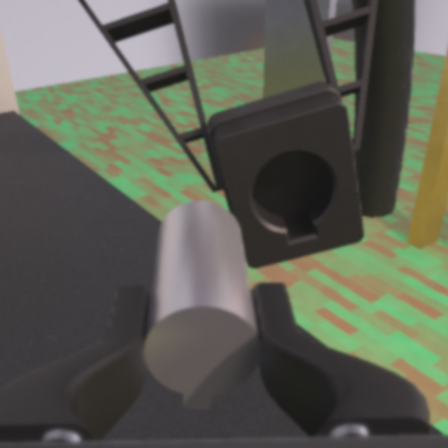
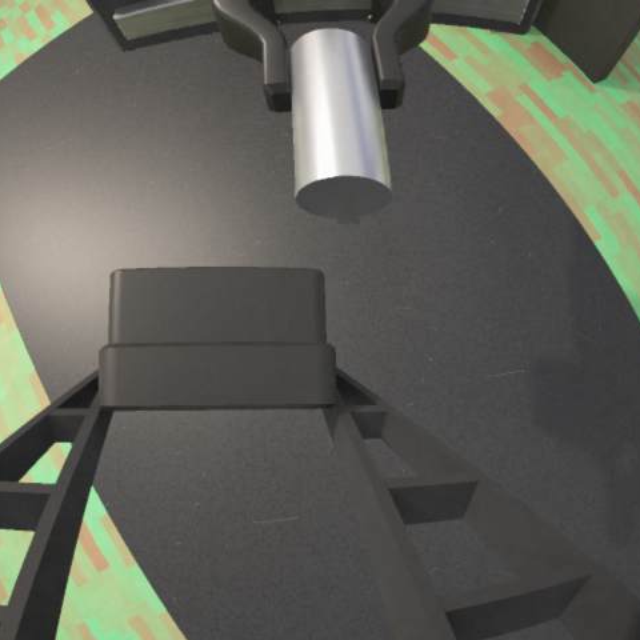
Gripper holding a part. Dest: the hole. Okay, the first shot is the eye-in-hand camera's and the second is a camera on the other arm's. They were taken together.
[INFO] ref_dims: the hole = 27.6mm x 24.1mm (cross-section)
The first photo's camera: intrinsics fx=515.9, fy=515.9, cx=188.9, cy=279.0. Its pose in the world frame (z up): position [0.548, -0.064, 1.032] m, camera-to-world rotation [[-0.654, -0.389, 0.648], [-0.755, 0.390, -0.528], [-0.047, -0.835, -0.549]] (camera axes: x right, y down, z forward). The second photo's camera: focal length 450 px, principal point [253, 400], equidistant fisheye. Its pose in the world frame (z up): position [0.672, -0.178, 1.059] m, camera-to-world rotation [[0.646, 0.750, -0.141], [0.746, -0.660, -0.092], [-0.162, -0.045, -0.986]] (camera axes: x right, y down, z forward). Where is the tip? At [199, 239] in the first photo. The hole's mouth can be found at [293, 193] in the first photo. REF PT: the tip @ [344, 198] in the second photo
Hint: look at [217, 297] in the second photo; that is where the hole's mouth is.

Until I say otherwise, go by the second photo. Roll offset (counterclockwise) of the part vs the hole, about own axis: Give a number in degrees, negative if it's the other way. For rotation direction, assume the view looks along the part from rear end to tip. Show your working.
Across its tip, its midline runs from [297, 202] to [391, 196]
Matched to the hole, that would run from [296, 195] to [388, 203]
So it's rolled about 20° clockwise
Answer: -20
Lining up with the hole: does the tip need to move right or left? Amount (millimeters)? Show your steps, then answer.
Tip at [344, 198], hole at [217, 297]
Gap along the axis ≈ 22.7 mm
Pushed straight in, it lands at [350, 294]
Its miss has a component of 134.0 px right
Scale that way ≈ 4.7 px/mm
Offset = 134.0 / 4.7 = 28.5 mm
Answer: Left, 28.5 mm
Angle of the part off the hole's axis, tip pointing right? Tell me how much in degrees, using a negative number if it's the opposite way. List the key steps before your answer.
Tip at [344, 198]
30 mm back along its center line: [335, 98]
If it were straight, that would be at [334, 97]
The difference has a component of 1.3 px right
At about 3.97 px/mm, that's 1.3 / 3.97 = 0.3 mm
Its rear end leans asin(0.3 / 30) = 1° that way, so its tip points left
Answer: -1
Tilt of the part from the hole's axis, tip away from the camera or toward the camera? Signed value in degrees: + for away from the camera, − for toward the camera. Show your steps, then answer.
Tip at [344, 198]
30 mm back along its center line: [335, 98]
If it were straight, that would be at [334, 97]
The difference has a component of 1.2 px away from the camera
At about 2.35 px/mm, that's 1.2 / 2.35 = 0.5 mm
Its rear end leans asin(0.5 / 30) = 1° that way, so its tip points toward the camera
Answer: -1
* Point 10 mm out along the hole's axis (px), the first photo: [299, 207]
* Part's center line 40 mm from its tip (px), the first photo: [201, 334]
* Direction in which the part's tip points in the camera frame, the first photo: [0.01, -0.53, 0.85]
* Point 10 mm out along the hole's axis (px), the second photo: [217, 253]
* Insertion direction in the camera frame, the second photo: [0.01, 1.00, -0.01]
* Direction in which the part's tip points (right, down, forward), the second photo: [0.00, 1.00, -0.02]
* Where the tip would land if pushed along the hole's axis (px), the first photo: [198, 205]
